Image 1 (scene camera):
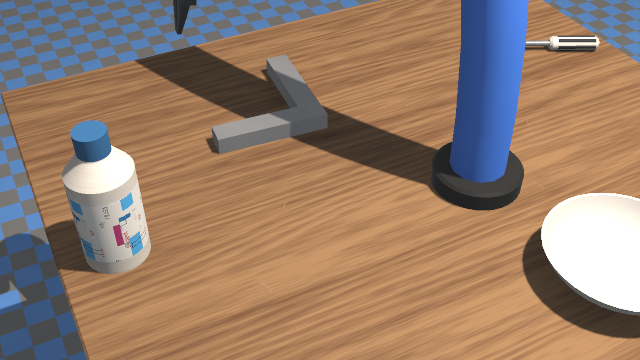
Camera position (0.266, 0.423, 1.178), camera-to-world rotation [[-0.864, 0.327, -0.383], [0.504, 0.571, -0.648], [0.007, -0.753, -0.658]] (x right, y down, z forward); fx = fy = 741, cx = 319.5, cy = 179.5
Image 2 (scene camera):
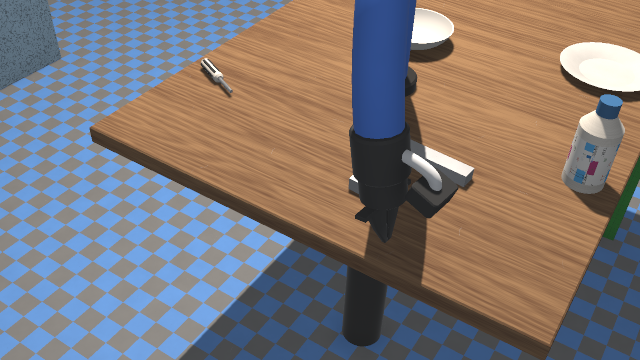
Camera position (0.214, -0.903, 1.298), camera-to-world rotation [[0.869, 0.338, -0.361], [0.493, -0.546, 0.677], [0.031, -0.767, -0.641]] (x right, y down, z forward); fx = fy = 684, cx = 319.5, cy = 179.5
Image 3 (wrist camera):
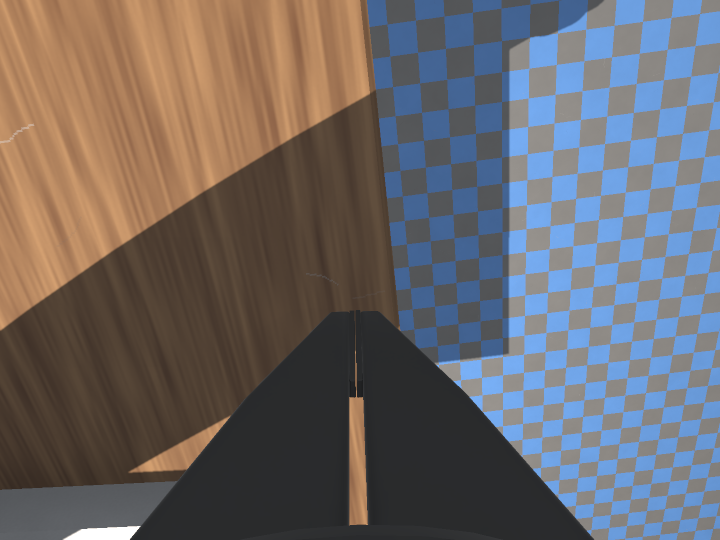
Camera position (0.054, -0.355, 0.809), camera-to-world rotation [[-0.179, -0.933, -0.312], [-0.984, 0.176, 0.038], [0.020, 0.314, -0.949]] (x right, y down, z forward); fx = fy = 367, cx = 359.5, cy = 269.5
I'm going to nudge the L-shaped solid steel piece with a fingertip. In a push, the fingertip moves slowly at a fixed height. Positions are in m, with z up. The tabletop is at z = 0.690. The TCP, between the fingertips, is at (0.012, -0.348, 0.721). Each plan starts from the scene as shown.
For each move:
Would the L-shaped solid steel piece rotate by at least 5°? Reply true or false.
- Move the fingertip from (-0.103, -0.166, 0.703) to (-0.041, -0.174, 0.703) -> false
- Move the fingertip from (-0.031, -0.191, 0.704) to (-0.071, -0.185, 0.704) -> true
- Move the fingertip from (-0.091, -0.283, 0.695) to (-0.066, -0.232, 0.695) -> false
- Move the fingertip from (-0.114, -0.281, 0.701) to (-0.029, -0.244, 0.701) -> true
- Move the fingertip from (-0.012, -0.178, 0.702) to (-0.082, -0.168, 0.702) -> false
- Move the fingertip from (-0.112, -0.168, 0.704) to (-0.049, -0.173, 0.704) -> false
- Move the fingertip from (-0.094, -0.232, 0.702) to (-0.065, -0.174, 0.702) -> false
